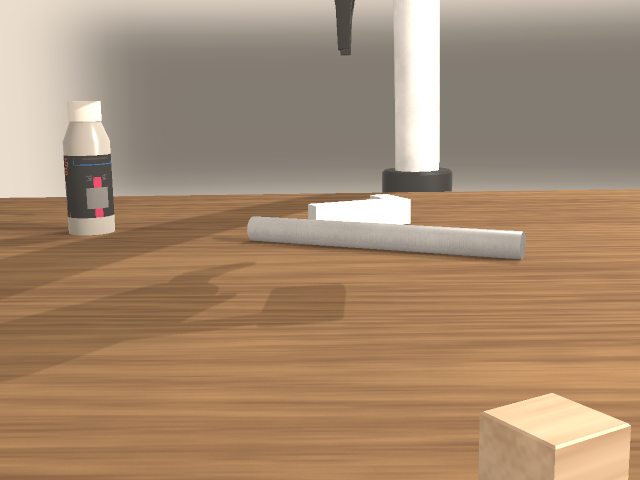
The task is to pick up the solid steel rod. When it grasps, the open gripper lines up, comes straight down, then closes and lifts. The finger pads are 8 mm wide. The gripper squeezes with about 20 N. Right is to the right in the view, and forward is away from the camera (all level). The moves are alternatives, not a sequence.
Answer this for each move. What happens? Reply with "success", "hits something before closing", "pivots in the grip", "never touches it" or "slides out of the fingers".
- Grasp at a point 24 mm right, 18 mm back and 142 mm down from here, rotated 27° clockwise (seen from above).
success
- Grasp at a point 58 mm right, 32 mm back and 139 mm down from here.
pivots in the grip
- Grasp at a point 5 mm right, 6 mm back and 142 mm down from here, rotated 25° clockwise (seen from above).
success
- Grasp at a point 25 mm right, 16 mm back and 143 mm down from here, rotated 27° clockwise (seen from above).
success
